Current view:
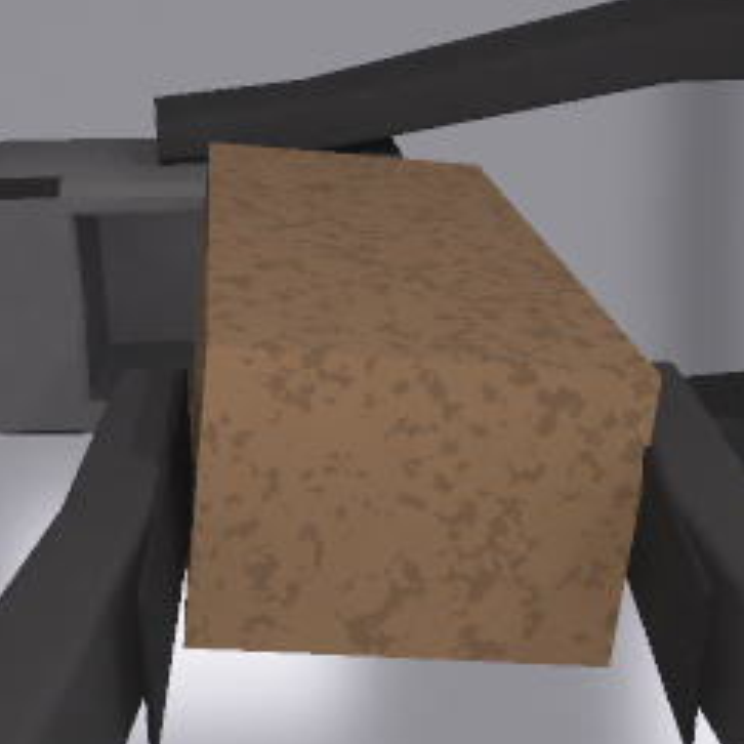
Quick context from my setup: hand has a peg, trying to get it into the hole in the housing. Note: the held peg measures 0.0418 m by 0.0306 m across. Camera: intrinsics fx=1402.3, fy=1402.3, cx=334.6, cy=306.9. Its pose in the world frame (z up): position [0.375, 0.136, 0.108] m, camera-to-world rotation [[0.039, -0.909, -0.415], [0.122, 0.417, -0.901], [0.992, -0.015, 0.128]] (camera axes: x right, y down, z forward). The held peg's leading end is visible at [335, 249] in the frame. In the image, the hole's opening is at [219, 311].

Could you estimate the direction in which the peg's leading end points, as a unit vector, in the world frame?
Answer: [-0.12, -0.99, 0.04]

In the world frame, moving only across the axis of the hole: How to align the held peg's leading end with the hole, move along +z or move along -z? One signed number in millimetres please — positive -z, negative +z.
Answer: 18.3

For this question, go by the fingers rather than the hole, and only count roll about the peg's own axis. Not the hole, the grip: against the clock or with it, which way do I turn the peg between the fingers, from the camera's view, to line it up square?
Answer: against

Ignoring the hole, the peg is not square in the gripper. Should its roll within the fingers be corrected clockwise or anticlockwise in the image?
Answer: Anticlockwise

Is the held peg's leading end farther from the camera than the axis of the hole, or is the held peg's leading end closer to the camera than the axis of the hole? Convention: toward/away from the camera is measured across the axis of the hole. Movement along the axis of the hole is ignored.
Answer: Closer

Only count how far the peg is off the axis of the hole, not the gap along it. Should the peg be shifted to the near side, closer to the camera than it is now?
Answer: No

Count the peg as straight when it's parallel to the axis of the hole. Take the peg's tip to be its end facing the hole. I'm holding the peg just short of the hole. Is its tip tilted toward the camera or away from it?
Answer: Away from the camera.

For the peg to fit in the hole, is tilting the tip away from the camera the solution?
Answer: No

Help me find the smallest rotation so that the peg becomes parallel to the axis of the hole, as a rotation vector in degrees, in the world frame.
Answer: [-4, 1, 7]

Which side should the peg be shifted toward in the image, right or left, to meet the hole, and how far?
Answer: Left, 17.9 mm

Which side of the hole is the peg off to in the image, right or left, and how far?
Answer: Right, 17.9 mm

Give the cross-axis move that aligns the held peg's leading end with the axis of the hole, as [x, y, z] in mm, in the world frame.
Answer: [-13.0, -2.0, -18.3]

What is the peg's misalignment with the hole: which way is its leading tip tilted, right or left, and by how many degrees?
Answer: Left, 4 degrees

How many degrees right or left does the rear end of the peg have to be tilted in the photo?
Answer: 4° left.

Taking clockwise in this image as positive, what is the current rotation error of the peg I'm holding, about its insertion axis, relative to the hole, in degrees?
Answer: +7°

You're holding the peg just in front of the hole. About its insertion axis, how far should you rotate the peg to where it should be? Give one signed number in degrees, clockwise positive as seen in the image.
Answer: -7°
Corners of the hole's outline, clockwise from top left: [72, 217], [355, 213], [356, 399], [90, 403]
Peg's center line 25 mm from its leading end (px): [349, 295]
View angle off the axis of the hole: 25 degrees
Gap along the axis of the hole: 3.3 mm
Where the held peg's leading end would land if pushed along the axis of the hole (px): [334, 241]
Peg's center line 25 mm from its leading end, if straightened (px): [337, 315]
